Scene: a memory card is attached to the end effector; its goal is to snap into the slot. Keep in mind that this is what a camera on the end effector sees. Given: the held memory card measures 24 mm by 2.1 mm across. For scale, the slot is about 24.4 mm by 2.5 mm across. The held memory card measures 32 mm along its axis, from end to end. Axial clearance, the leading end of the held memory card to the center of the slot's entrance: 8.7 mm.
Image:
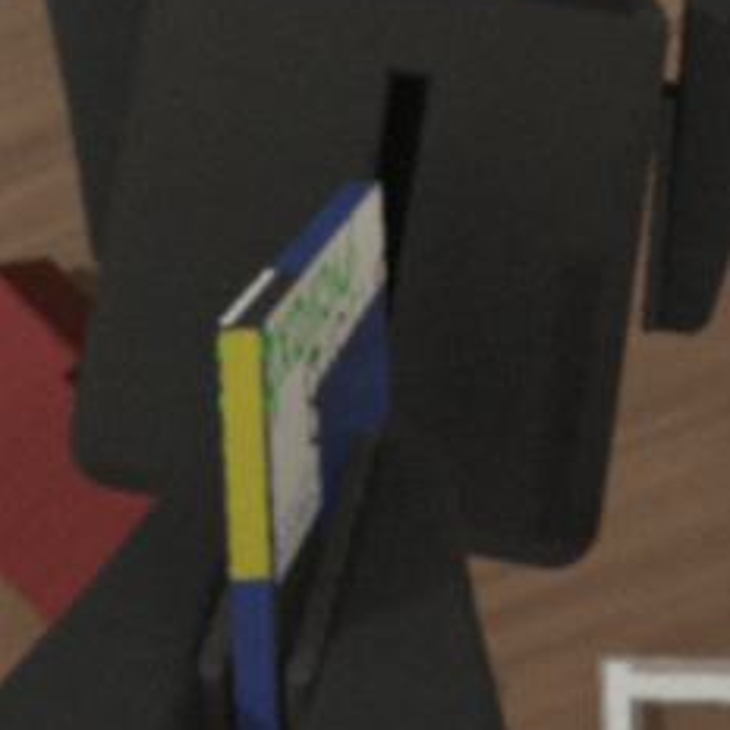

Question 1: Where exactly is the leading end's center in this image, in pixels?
(372, 382)
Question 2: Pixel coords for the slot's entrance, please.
(379, 264)
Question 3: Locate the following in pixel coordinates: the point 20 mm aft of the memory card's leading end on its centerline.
(306, 503)
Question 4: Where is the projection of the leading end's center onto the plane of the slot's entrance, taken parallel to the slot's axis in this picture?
(392, 356)
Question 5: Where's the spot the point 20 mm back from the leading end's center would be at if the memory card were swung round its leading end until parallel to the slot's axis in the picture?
(314, 457)
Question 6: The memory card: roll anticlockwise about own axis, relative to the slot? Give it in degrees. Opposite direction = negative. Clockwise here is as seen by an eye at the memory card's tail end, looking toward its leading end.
+11.6
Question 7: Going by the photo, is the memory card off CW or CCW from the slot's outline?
It's off 11.6° CCW.
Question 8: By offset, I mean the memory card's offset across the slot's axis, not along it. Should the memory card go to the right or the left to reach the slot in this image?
The left
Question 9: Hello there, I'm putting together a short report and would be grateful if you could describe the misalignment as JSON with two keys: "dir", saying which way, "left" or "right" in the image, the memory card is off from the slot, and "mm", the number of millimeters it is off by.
{"dir": "right", "mm": 1}
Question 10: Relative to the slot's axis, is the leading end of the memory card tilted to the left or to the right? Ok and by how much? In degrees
right, 1.2°
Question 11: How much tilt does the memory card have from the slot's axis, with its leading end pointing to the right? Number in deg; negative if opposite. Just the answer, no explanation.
+1.2
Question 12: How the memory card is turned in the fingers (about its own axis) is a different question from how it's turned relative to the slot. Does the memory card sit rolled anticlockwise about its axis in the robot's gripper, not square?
yes
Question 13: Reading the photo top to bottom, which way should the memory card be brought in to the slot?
Toward the top
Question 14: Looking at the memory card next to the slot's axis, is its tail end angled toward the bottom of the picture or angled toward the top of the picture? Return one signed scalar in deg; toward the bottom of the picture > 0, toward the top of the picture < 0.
+6.4
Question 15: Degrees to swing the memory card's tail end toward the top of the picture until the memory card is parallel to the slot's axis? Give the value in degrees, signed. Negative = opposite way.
+6.4
